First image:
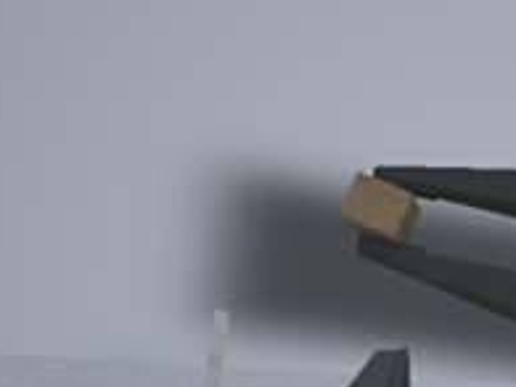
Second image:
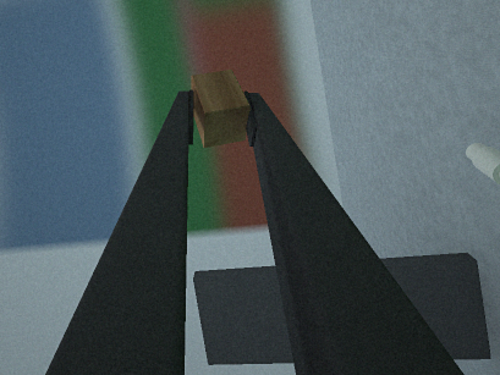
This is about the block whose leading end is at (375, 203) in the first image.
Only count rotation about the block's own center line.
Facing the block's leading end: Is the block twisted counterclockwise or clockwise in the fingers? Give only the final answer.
Clockwise
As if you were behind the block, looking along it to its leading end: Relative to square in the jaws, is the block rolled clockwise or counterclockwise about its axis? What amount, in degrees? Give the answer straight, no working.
Counterclockwise, 14°
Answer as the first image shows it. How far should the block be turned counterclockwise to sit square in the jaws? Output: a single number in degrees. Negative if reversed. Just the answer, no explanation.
+14
